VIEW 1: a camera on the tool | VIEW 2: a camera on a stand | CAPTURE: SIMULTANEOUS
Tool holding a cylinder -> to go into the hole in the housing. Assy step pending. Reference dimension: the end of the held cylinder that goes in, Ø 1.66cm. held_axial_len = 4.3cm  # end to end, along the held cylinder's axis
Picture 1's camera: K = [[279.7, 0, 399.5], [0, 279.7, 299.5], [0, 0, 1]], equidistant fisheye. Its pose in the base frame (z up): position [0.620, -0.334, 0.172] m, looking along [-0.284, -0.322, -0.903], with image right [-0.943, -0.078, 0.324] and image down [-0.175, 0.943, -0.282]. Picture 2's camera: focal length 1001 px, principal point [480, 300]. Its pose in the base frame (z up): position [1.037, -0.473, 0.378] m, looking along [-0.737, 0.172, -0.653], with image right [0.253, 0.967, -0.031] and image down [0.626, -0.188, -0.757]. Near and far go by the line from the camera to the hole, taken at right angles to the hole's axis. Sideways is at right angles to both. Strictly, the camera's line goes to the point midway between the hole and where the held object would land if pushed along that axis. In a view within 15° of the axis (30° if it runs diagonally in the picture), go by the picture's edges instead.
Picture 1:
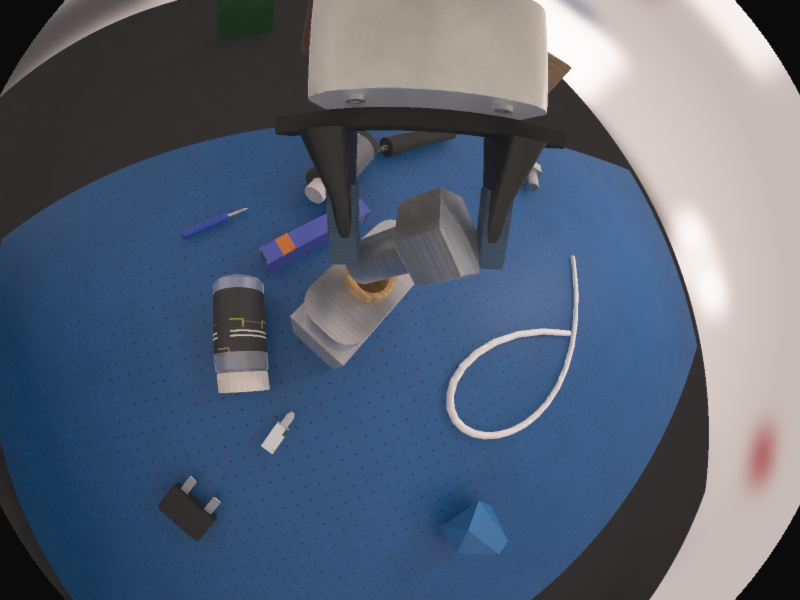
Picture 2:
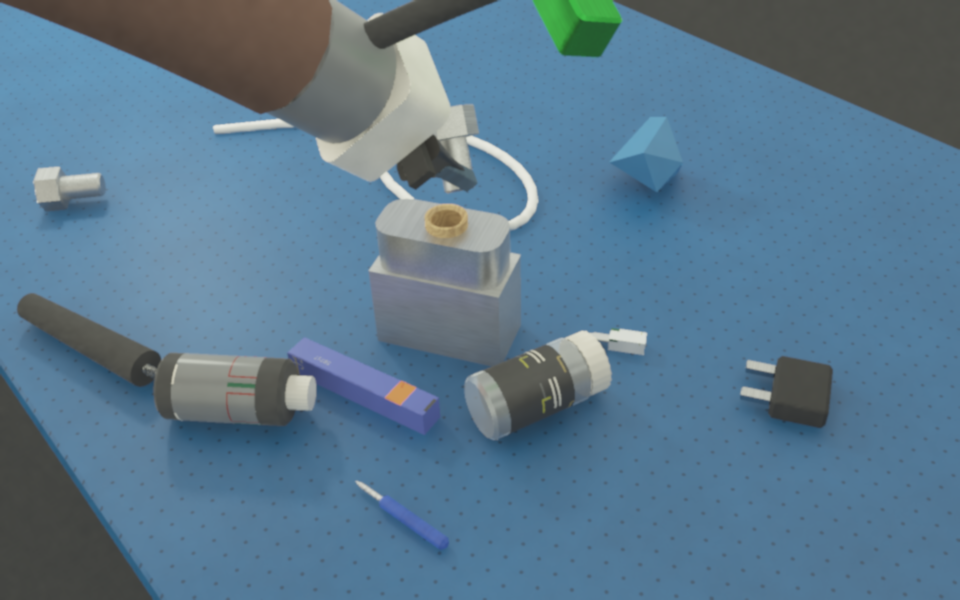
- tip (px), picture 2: [460, 191]
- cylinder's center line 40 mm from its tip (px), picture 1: [453, 235]
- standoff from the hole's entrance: 22.5 mm
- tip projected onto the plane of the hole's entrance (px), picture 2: [462, 225]
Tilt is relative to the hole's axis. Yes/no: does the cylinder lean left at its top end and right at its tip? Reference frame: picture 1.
no
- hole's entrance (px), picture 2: [446, 216]
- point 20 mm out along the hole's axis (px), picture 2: [444, 186]
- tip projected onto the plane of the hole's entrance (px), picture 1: [349, 283]
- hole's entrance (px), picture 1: [372, 274]
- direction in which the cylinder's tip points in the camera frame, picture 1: [-0.81, 0.15, 0.57]
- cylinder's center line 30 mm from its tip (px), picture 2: [449, 134]
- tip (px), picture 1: [358, 263]
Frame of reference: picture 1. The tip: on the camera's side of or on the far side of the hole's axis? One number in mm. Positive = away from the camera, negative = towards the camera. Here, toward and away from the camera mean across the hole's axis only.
-9.8
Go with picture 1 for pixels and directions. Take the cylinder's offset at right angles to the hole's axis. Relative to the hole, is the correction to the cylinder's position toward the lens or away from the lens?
Away from the lens
